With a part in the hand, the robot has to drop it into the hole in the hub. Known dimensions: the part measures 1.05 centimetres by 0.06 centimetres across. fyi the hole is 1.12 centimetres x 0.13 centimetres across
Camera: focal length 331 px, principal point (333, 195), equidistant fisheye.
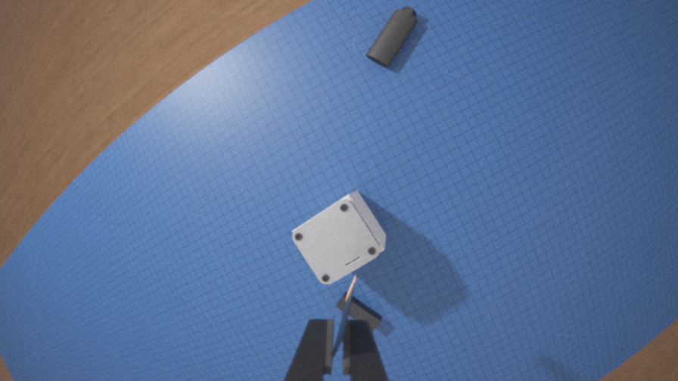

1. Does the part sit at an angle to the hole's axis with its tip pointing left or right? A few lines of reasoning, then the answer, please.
Tip at (352, 283)
50 mm back along its center line: (339, 337)
If it were straight, that would be at (334, 330)
The difference has a component of 5.1 px right
At about 2.99 px/mm, that's 5.1 / 2.99 = 1.7 mm
Its back end leans asin(1.7 / 50) = 2° that way, so its tip points left
So: left

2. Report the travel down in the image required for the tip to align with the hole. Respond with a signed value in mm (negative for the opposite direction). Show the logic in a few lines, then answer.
Tip at (352, 283), hole at (352, 261)
Gap along the axis ≈ 66.0 mm
Pushed straight in, it lands at (363, 252)
Its miss has a component of 9.3 px up in the image
Scale that way ≈ 1.44 px/mm
Offset = 9.3 / 1.44 = 6.5 mm
So: 6.5

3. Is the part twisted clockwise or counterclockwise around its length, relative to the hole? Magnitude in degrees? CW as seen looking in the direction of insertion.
counterclockwise, 35°

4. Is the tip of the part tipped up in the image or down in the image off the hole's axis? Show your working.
Tip at (352, 283)
50 mm back along its center line: (339, 337)
If it were straight, that would be at (334, 330)
The difference has a component of 6.9 px down in the image
At about 2.6 px/mm, that's 6.9 / 2.6 = 2.7 mm
Its back end leans asin(2.7 / 50) = 3° that way, so its tip points up in the image
So: up

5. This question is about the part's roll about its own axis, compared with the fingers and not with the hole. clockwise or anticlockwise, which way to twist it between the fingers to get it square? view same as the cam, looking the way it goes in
anticlockwise

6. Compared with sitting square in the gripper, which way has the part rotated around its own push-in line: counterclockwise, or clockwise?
It has rotated clockwise, by 20 degrees.
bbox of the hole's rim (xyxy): [345, 256, 360, 266]
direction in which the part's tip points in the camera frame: [0.13, -0.11, 0.98]
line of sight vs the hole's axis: 16°
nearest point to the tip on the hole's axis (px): (337, 295)
